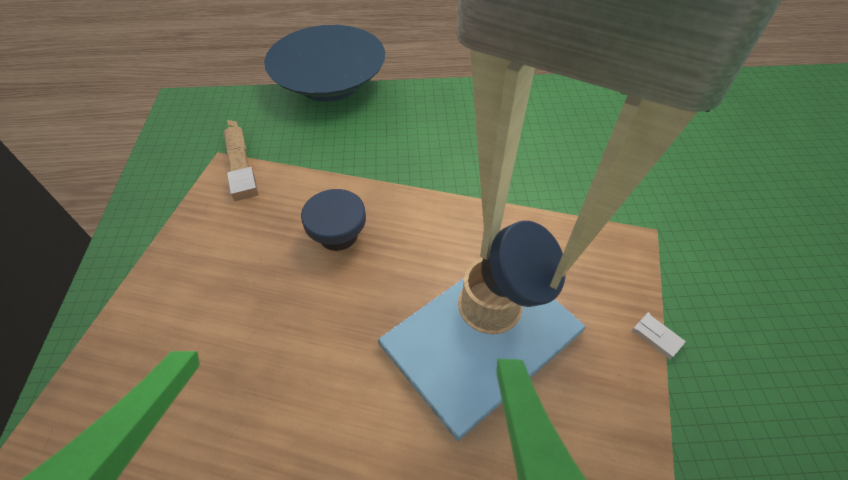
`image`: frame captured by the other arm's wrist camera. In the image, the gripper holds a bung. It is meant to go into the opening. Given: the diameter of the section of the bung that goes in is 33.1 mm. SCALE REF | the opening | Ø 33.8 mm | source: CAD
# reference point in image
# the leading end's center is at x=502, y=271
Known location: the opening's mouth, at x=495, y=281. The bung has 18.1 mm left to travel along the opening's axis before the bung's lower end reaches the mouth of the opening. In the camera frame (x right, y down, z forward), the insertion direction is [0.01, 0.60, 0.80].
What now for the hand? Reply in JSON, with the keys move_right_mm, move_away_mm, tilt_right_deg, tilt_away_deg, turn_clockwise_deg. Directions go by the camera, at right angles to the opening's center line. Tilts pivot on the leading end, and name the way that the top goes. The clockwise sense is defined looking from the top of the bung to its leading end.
{"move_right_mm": -2.7, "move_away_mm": 3.9, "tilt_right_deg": -34, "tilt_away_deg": 10, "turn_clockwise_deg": 0}
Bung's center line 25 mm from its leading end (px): x=531, y=262
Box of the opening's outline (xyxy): [468, 259, 522, 305]
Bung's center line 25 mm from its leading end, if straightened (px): x=508, y=246
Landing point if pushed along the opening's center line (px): x=498, y=287
